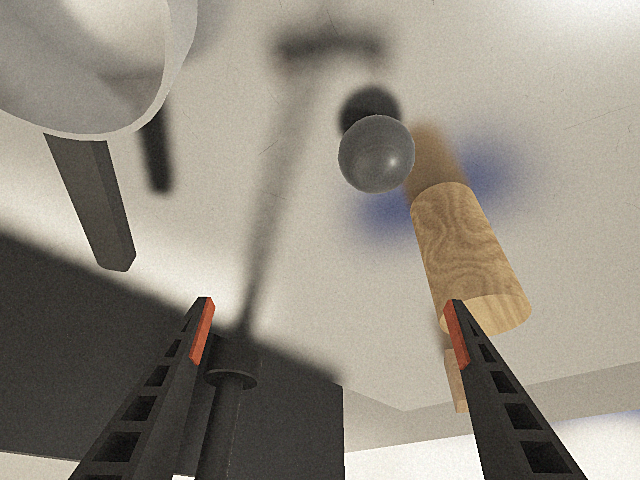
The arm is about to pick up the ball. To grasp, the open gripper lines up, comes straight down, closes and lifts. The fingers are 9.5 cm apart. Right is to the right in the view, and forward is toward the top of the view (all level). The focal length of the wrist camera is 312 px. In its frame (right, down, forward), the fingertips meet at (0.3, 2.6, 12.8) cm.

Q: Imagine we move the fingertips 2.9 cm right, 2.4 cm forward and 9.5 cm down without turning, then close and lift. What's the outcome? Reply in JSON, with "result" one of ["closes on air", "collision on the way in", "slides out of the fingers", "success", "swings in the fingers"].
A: {"result": "slides out of the fingers"}

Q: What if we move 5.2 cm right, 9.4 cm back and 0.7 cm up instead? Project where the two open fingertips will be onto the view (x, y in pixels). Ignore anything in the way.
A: (332, 396) and (489, 399)

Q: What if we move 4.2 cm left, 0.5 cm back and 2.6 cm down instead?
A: (143, 259) and (339, 260)

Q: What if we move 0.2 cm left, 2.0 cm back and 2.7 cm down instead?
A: (232, 278) and (416, 280)

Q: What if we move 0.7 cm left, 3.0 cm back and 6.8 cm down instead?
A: (242, 234) and (392, 235)

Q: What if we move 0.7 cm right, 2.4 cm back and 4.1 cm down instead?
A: (256, 263) and (426, 264)

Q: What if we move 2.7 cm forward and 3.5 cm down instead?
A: (219, 196) and (442, 196)

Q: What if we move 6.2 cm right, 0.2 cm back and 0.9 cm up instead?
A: (365, 327) and (611, 330)

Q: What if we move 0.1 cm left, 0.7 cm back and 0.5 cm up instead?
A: (213, 320) and (441, 323)
